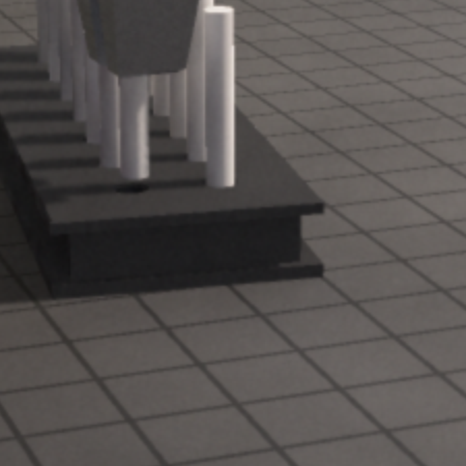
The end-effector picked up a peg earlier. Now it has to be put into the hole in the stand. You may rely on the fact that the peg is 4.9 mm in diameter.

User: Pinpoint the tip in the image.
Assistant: (134, 175)
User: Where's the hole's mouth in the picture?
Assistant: (130, 188)
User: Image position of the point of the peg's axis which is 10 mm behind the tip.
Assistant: (133, 118)
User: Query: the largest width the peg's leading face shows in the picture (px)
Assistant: 28
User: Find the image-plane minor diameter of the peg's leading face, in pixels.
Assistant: 8
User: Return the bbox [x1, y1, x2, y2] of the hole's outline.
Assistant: [115, 183, 145, 192]
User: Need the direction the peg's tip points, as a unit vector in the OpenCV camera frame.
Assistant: [0.01, 0.94, 0.34]
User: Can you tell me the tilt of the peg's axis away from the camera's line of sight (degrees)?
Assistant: 73
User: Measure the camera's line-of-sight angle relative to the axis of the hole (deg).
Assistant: 73
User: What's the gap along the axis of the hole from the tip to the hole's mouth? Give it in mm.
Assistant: 2 mm
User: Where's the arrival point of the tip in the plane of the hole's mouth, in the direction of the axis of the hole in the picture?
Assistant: (135, 187)
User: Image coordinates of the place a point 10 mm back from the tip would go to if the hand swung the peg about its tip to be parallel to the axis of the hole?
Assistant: (133, 118)
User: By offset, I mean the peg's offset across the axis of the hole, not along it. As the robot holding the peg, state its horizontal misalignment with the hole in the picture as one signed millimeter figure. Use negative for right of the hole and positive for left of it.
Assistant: -1 mm
